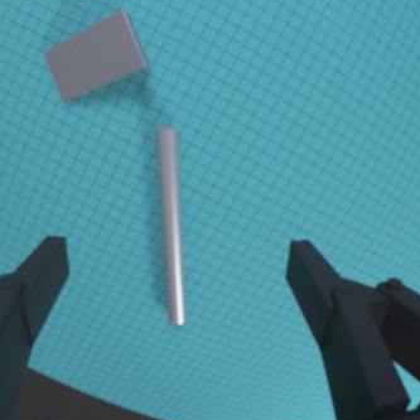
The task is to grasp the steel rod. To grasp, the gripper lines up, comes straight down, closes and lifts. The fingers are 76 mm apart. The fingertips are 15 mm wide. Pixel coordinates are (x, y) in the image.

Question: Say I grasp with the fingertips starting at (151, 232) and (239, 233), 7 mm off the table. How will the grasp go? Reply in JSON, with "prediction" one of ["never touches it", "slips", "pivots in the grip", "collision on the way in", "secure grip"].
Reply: {"prediction": "secure grip"}
